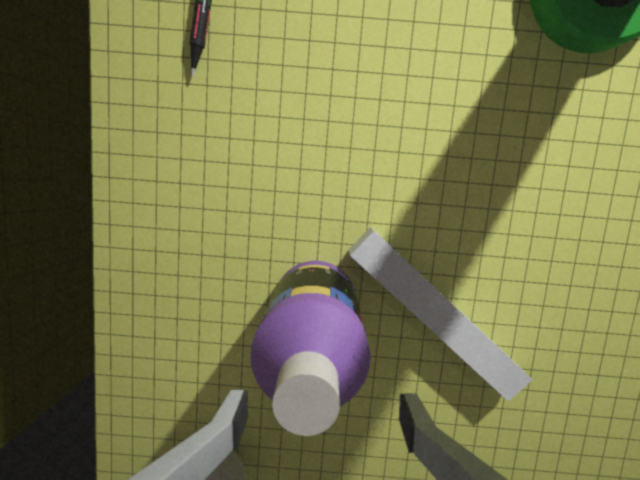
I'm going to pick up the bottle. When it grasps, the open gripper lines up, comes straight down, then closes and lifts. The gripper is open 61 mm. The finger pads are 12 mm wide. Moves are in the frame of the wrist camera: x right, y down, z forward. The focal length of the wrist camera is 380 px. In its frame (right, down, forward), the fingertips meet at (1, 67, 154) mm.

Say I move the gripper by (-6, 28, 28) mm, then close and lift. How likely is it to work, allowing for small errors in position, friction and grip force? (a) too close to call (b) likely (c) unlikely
c

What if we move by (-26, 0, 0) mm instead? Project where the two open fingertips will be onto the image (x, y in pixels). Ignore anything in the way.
(183, 403) and (334, 406)

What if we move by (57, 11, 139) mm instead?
(356, 339) and (435, 341)
